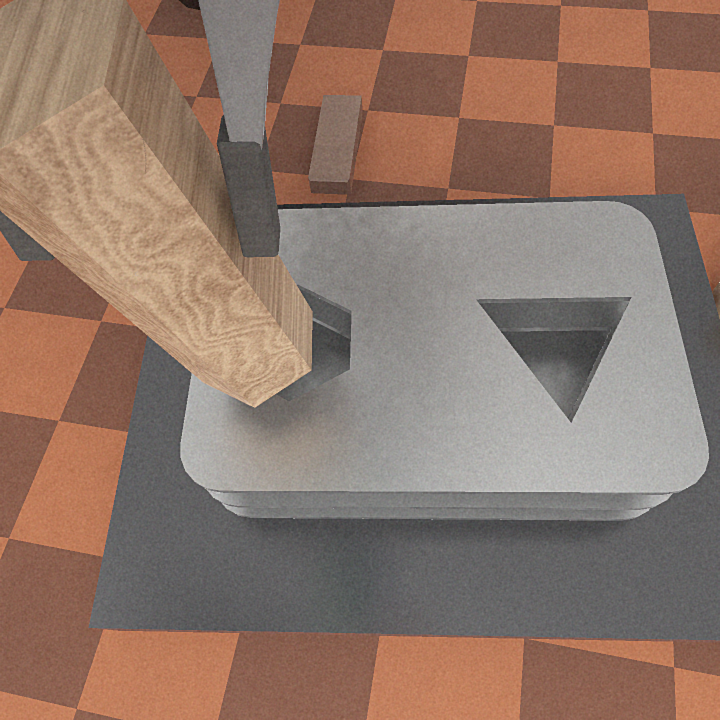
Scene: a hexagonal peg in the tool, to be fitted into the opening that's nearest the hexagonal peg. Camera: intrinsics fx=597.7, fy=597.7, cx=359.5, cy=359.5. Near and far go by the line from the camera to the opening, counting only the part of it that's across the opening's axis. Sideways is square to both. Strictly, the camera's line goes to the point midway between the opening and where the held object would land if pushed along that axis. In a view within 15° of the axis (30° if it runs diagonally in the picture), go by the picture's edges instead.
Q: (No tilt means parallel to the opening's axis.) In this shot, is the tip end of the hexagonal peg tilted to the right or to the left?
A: It's tilted to the right.
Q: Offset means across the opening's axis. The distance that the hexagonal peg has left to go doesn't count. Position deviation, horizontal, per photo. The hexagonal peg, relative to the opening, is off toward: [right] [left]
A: Left
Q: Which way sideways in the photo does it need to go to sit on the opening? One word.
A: right
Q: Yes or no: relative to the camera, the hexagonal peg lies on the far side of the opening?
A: No
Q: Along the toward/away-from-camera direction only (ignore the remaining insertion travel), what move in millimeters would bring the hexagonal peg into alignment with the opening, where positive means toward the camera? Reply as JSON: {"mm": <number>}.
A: {"mm": -5.8}
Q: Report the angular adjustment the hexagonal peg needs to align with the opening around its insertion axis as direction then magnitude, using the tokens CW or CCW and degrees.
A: CW 2
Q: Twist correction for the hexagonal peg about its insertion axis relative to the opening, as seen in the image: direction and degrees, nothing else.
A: clockwise 2°
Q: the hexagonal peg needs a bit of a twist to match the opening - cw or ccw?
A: cw
